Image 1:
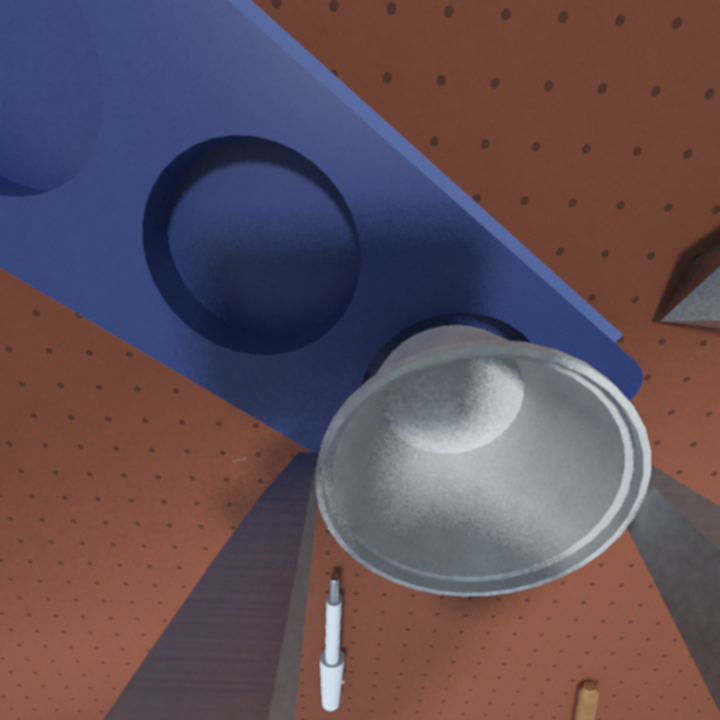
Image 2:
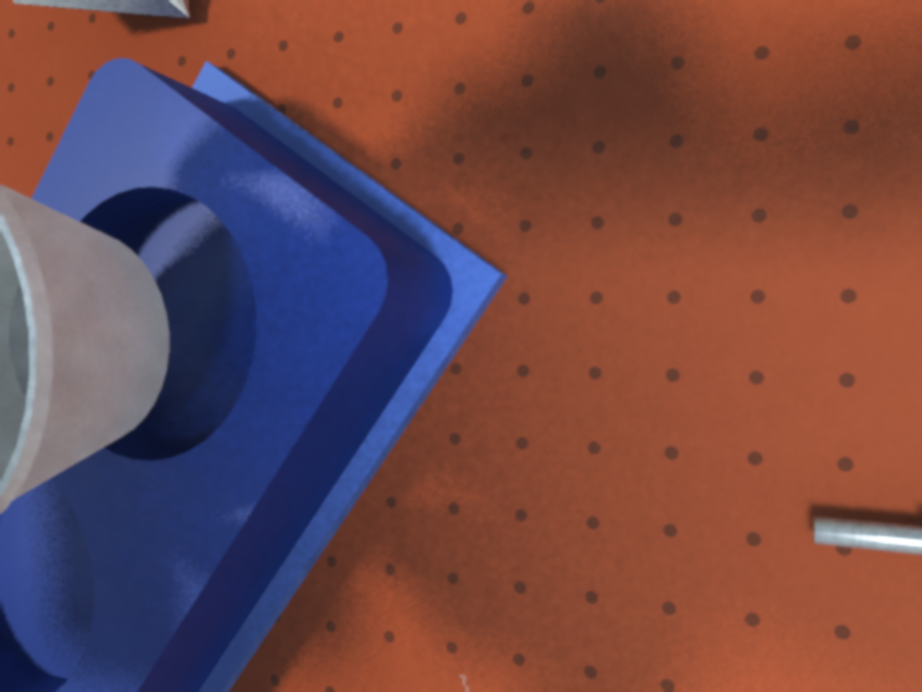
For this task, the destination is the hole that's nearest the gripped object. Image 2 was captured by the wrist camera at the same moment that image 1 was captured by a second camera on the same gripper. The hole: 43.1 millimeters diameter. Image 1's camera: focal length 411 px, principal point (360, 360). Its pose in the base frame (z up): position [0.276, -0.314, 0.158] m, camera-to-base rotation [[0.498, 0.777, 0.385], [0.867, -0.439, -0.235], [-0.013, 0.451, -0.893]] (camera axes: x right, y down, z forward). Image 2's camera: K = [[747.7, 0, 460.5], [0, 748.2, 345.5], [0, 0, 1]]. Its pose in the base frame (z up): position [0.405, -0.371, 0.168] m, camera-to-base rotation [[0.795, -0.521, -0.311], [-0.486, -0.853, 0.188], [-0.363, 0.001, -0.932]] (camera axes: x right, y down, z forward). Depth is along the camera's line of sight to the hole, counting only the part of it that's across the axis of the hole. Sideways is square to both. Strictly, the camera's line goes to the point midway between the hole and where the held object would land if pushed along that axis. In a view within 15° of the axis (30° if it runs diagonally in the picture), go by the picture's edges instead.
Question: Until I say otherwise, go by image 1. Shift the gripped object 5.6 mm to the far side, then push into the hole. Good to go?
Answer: No. Tilt the gripped object's back end 2° right, pivoting on its leading end. Then make that move, and slide it straight in.
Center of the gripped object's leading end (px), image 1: (449, 395)
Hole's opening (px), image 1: (452, 399)
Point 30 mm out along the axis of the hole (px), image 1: (485, 495)
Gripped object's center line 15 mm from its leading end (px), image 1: (461, 438)
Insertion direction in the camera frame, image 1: [0.01, -0.45, 0.89]
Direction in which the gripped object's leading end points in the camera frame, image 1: [0.05, -0.45, 0.89]
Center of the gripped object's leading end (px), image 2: (85, 338)
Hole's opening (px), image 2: (142, 323)
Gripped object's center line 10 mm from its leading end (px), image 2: (26, 340)
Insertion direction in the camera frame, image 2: [0.36, 0.00, 0.93]
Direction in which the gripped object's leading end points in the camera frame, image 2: [0.36, -0.04, 0.93]
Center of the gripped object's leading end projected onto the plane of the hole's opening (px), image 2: (118, 338)
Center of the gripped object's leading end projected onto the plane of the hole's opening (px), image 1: (444, 380)
